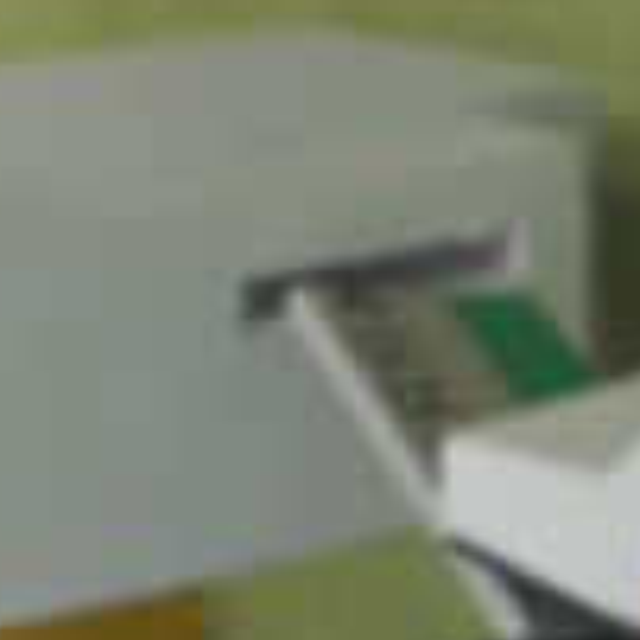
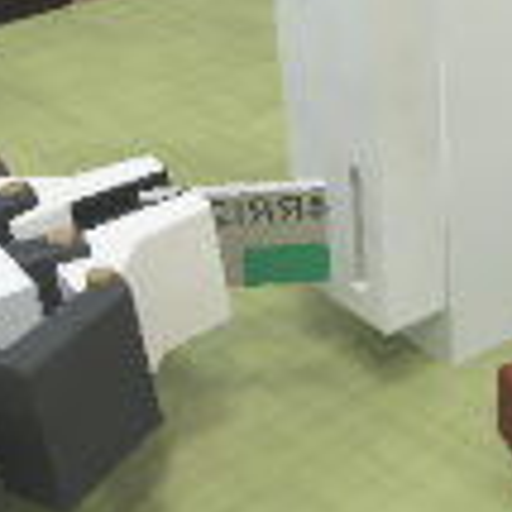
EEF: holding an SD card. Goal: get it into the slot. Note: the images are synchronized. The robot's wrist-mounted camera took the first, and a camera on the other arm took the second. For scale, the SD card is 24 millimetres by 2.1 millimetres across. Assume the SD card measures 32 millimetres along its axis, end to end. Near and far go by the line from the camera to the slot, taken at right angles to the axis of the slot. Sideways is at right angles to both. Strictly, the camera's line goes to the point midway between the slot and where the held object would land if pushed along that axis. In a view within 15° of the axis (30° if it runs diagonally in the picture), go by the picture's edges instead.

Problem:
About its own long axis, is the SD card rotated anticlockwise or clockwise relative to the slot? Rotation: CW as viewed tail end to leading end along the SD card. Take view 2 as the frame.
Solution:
clockwise
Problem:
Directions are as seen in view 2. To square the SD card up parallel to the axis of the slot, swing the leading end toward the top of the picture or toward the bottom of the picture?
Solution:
up
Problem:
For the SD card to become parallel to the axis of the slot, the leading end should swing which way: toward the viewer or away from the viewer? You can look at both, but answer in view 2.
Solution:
away
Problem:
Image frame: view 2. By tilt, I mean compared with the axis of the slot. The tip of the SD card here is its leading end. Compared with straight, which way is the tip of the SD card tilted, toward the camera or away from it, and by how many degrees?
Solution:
Toward the camera, 27°
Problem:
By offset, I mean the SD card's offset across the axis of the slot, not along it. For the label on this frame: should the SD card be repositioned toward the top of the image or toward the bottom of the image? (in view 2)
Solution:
Bottom
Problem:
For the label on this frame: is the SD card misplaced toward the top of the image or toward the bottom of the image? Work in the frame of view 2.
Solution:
Top
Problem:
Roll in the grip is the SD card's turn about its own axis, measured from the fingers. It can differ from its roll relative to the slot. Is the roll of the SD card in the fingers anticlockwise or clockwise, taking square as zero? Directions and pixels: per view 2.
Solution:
clockwise
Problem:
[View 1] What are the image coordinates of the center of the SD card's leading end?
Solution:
[413, 299]
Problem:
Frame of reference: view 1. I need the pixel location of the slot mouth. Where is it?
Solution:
[389, 278]
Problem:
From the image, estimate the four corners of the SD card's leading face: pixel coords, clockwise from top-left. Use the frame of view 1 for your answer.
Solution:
[297, 282], [532, 293], [518, 312], [283, 303]
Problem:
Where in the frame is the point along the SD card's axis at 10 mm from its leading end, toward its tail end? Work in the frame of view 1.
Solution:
[480, 393]
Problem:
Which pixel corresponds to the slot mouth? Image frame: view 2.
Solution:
[355, 229]
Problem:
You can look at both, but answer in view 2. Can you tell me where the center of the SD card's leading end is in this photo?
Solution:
[327, 231]
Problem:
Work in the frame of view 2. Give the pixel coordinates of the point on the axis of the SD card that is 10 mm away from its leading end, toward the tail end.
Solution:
[272, 235]
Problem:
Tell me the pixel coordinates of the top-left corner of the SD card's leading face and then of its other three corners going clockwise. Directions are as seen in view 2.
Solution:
[325, 178], [326, 186], [330, 280], [329, 272]
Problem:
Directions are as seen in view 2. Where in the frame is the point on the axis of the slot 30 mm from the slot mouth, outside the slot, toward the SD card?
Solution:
[215, 285]
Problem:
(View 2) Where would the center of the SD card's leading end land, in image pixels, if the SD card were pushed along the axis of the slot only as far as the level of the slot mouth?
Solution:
[355, 220]
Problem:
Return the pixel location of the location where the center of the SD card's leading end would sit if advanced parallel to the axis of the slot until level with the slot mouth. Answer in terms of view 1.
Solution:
[368, 282]
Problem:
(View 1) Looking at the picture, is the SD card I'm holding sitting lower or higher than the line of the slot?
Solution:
lower
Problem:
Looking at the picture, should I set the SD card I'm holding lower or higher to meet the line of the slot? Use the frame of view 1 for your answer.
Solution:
higher
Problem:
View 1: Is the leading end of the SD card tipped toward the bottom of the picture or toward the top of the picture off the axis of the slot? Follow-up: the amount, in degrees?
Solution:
29° up
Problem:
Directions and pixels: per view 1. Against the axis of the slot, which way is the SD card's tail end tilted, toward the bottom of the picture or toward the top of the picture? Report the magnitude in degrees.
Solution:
29° down
